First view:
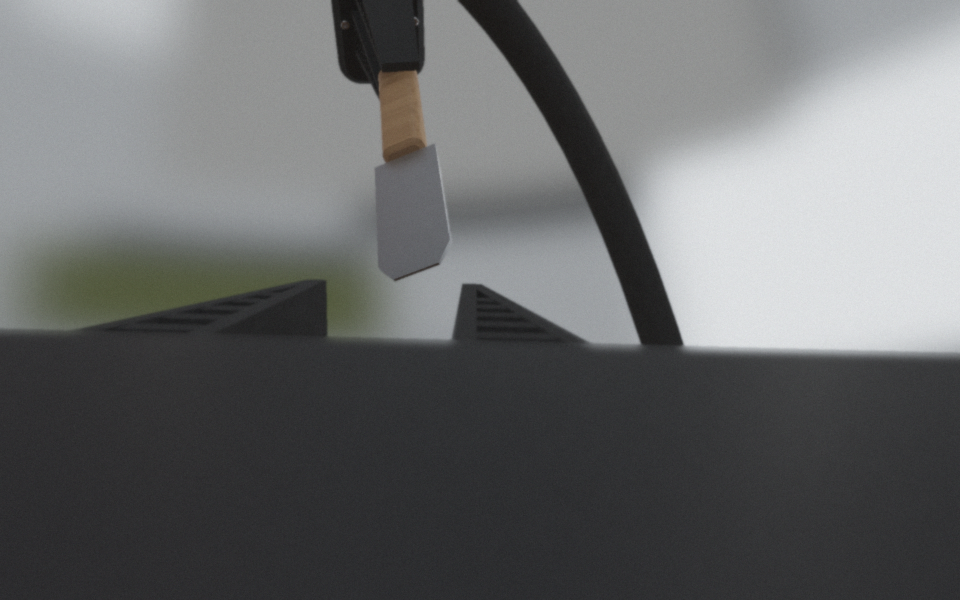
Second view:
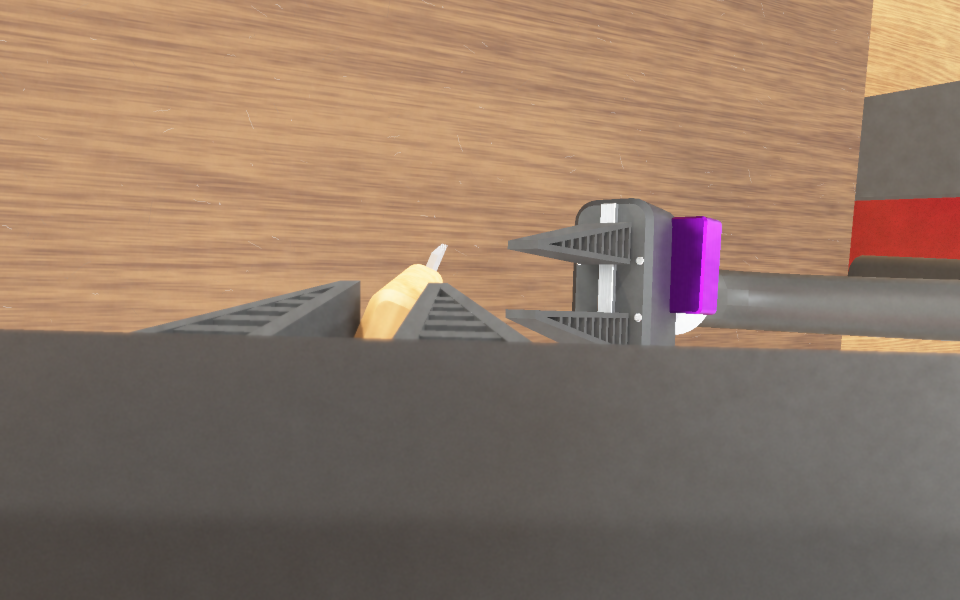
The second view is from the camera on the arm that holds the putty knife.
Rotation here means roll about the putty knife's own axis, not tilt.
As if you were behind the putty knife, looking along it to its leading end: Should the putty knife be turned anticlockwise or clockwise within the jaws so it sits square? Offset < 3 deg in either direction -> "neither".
anticlockwise
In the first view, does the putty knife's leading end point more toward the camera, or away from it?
toward
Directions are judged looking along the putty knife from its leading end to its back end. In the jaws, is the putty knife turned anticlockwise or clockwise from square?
anticlockwise
